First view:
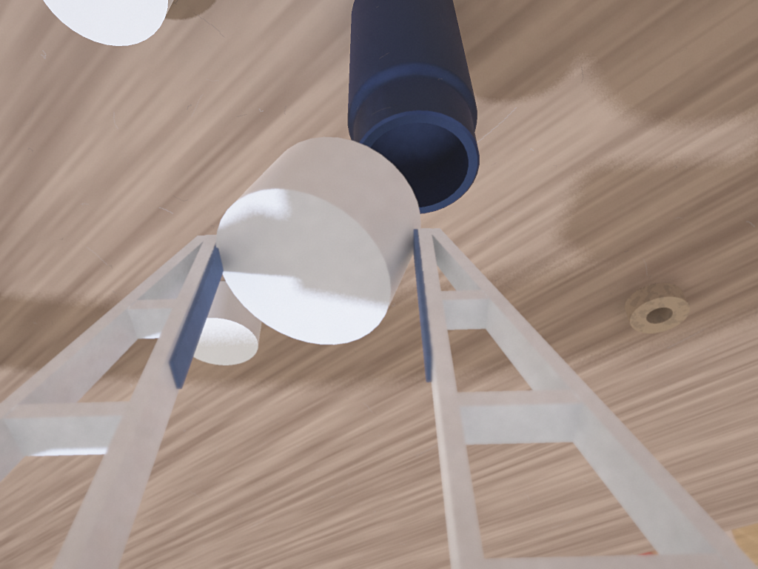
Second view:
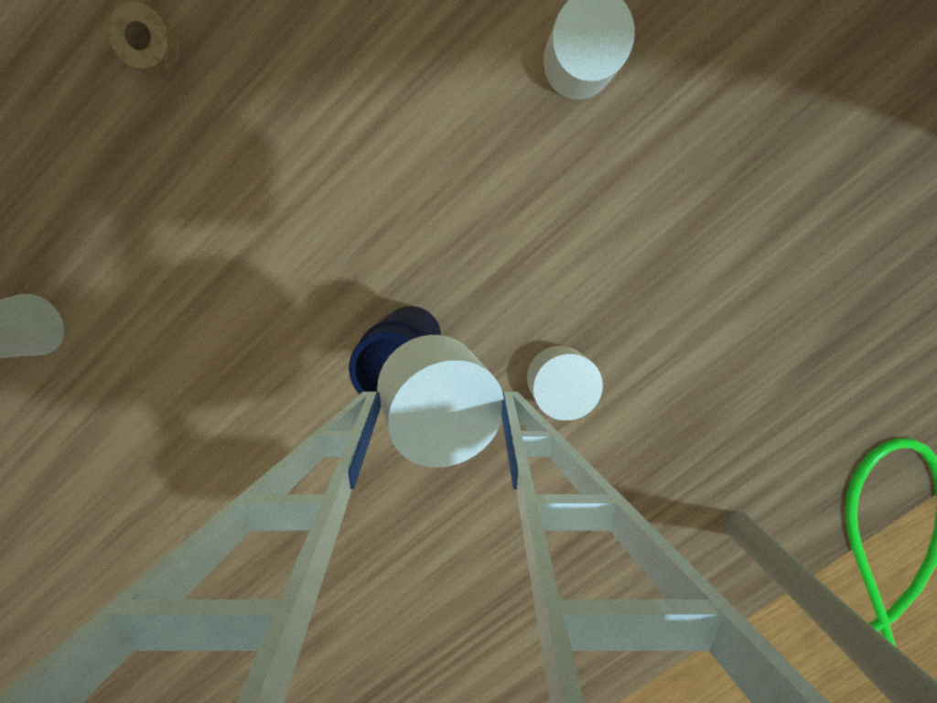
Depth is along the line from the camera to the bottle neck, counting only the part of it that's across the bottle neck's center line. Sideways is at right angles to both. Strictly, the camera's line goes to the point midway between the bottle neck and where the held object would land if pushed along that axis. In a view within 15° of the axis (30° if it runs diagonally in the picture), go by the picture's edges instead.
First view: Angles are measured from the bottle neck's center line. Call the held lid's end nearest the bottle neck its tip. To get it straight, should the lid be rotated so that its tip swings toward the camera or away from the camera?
Toward the camera
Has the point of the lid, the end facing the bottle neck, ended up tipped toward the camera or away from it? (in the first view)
Away from it
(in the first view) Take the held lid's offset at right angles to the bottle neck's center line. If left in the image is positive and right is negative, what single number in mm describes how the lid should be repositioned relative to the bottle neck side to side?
-15.6 mm
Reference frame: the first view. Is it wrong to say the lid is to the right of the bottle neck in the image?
Yes
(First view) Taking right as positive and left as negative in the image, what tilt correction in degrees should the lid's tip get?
-17.9°
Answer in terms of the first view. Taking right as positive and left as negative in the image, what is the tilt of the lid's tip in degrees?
17.9°
